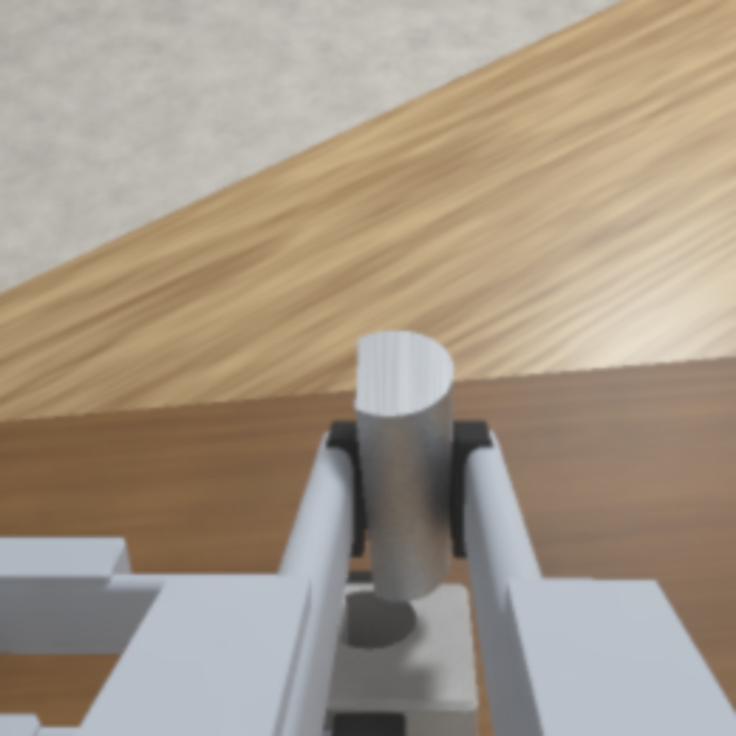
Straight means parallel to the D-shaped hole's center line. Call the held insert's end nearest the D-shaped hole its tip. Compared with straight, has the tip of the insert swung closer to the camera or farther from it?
farther

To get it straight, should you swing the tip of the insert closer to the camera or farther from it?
closer

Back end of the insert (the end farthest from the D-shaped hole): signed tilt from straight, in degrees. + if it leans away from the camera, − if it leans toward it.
-20°

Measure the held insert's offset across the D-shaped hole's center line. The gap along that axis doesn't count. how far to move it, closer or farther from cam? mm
closer, 1.9 mm

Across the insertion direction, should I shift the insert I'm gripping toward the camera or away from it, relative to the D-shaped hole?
I should shift it toward the camera.

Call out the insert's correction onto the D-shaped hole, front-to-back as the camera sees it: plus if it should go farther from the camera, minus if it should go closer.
-1.9 mm

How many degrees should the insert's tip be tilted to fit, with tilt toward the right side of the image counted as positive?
-2°

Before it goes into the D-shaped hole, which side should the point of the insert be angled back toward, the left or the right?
It should be angled back toward the left.

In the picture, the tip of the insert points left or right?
right

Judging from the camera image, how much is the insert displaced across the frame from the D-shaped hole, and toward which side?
7.4 mm toward the right
